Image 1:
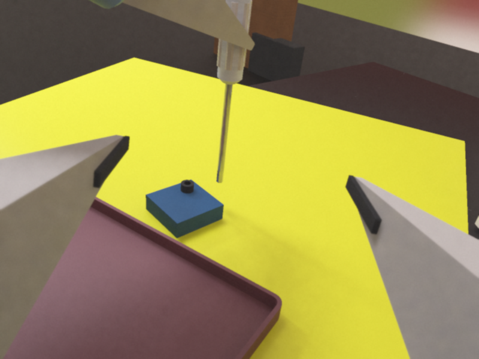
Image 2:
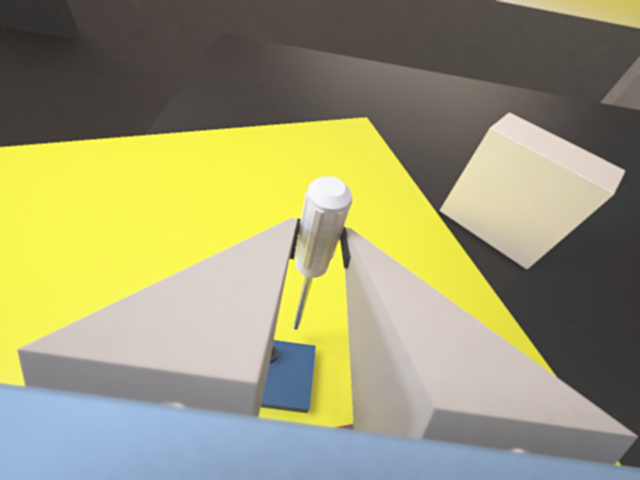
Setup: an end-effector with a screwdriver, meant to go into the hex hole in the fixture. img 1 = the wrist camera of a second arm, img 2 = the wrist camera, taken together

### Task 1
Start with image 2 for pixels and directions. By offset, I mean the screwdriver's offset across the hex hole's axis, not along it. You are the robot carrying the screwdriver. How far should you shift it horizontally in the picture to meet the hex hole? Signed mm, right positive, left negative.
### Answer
-14 mm

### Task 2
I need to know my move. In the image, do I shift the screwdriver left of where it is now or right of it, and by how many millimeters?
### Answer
Left of it, 14 mm

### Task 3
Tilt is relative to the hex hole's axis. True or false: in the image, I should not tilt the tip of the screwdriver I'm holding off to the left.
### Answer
True

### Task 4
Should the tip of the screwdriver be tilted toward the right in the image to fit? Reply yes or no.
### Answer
yes

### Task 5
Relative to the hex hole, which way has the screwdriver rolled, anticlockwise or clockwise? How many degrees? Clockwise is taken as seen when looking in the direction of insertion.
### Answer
Unclear from this view: probably between 12° clockwise and 19° anticlockwise. A closer look or another angle would help.

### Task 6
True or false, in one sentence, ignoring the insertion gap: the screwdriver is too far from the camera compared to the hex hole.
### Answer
True, it is too far from the camera.

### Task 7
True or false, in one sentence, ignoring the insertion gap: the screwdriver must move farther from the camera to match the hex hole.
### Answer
False, it must not move farther from the camera.

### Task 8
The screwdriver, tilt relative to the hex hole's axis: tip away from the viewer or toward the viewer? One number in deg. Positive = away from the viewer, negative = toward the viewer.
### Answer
1

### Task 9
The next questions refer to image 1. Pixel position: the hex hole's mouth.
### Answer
[187, 183]

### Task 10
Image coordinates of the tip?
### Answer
[219, 181]

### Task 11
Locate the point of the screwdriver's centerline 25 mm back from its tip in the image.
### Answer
[222, 151]

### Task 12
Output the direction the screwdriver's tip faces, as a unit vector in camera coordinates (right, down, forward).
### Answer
[-0.11, 0.83, 0.55]

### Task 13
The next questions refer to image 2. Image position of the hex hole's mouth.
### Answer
[270, 352]

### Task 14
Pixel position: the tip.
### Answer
[295, 326]

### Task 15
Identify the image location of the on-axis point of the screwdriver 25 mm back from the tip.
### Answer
[300, 310]

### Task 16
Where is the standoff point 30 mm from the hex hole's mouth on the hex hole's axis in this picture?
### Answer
[270, 334]

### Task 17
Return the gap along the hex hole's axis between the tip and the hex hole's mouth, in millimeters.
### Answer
2 mm

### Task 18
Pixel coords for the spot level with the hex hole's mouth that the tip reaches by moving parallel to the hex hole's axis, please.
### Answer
[295, 328]

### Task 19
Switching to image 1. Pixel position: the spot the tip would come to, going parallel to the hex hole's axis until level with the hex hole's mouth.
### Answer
[219, 184]
